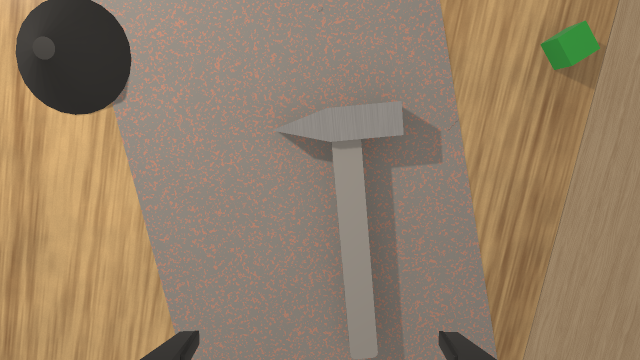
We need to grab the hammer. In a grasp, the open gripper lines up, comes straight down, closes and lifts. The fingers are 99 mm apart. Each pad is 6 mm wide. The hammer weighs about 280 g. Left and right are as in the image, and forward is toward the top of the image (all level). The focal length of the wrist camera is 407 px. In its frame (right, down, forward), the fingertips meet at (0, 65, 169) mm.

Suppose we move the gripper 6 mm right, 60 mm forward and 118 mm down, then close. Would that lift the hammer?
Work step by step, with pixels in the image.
Open fingertips: (255, 164) and (400, 164)
Their height above the table: 11 mm
Way in: clear.
The fingers overlap it by 6 mm from their tips.
Width at the pads: 19 mm
Once gripped, the pads press on it about 5° from head-on.
Weight: about 280 g
Center of mass: (349, 137), 18 mm horizontally from the middle of where it's gripped
The pads can hold that.
Answer: Yes.

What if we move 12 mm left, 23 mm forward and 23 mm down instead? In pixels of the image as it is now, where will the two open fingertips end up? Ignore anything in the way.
(187, 263) and (400, 264)

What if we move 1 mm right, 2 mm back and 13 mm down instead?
(210, 325) and (431, 325)
